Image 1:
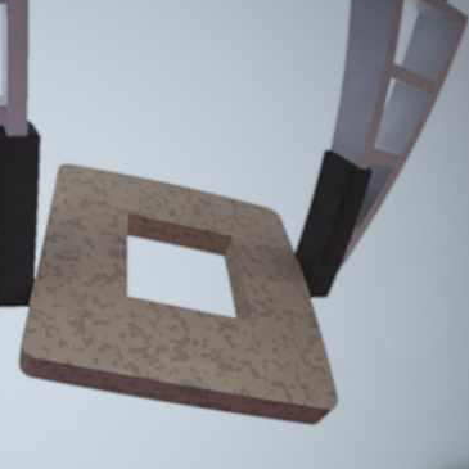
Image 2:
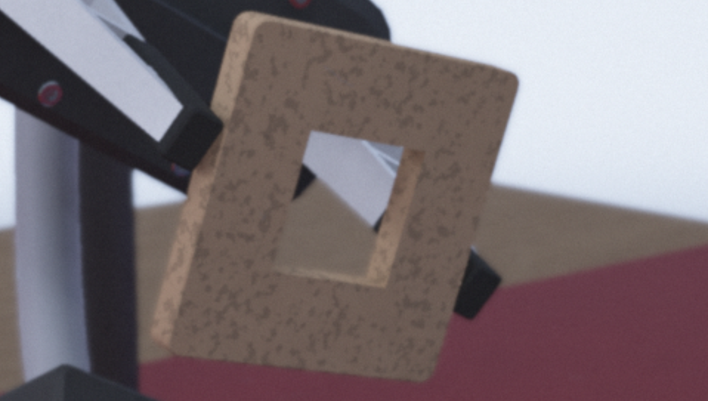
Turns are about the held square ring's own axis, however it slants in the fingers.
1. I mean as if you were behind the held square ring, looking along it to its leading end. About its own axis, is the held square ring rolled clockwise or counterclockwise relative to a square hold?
clockwise

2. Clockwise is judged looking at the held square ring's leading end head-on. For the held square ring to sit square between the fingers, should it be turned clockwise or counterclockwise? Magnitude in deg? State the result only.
clockwise, 15.5°

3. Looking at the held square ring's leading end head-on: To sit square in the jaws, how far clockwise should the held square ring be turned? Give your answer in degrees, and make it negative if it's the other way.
15.5

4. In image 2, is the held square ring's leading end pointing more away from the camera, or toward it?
toward

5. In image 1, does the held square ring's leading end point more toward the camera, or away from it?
away
